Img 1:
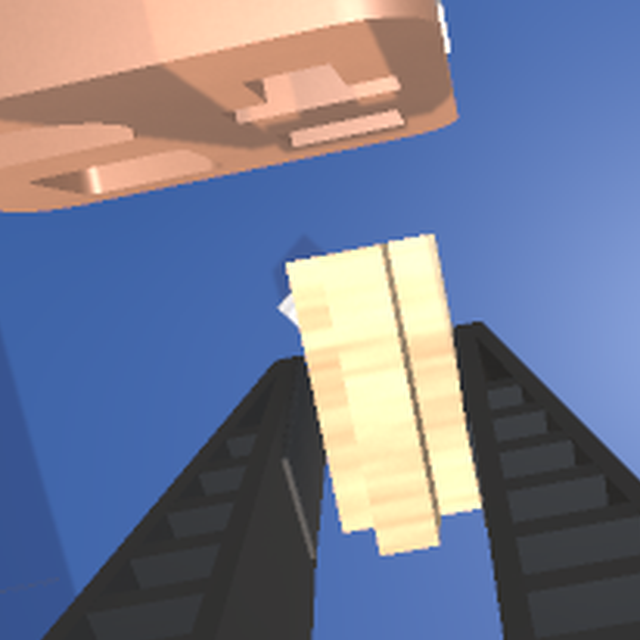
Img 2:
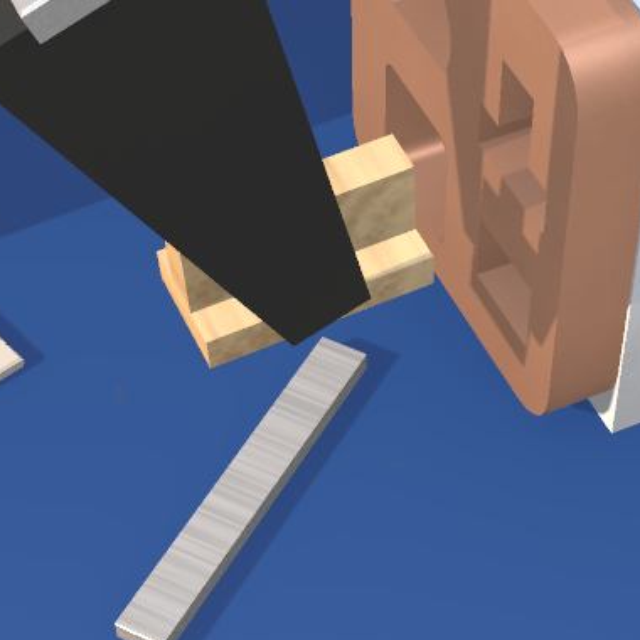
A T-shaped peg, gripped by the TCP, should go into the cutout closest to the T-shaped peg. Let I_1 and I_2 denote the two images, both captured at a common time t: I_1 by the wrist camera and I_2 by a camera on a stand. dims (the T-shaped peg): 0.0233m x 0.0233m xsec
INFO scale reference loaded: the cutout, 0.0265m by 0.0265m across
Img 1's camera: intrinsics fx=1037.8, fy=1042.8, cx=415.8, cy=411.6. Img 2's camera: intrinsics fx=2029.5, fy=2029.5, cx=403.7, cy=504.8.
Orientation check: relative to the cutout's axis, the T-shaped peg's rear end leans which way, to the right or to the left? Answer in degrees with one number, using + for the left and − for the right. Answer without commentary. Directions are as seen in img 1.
-0.4
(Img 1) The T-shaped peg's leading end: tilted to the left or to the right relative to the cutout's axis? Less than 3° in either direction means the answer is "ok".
ok
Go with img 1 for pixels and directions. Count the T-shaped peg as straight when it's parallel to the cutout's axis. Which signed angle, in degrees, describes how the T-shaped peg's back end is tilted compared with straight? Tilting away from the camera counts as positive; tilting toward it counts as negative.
+3.0°
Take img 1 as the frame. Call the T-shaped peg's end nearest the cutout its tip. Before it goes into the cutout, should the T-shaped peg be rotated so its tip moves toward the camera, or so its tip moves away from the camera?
It should be rotated so its tip moves away from the camera.
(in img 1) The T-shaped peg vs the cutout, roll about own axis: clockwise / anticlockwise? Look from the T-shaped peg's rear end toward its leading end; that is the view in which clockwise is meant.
Clockwise
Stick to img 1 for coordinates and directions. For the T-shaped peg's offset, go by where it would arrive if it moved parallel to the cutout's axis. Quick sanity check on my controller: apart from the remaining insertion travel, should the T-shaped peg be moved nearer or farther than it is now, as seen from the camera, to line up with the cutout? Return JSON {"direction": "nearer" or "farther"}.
{"direction": "nearer"}
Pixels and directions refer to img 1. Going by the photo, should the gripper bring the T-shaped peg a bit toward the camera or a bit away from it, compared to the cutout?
A bit toward the camera, 2.7 mm.
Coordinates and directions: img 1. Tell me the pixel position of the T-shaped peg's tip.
(356, 249)
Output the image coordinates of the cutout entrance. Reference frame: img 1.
(303, 91)
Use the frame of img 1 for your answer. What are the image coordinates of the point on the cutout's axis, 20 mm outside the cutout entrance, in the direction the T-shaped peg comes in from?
(331, 229)
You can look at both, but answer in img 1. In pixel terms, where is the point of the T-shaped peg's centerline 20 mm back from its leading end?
(383, 379)
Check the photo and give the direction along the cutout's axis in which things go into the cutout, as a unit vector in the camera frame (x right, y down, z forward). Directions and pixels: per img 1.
[-0.19, -0.98, -0.11]
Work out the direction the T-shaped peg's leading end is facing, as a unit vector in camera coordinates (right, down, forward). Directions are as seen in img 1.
[-0.19, -0.97, -0.16]
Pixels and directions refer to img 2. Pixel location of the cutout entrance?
(514, 135)
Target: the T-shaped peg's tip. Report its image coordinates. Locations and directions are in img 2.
(404, 195)
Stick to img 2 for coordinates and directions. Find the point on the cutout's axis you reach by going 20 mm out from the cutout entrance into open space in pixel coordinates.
(414, 167)
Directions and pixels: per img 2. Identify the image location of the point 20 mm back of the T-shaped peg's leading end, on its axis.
(302, 233)
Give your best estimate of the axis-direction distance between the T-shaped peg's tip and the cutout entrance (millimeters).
23.3
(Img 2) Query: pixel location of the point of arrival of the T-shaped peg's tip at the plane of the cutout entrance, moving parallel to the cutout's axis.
(520, 157)
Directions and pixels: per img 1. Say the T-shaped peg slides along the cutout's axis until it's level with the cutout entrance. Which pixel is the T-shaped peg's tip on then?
(326, 91)
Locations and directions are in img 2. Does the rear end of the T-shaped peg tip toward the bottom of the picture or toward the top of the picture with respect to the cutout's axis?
Down
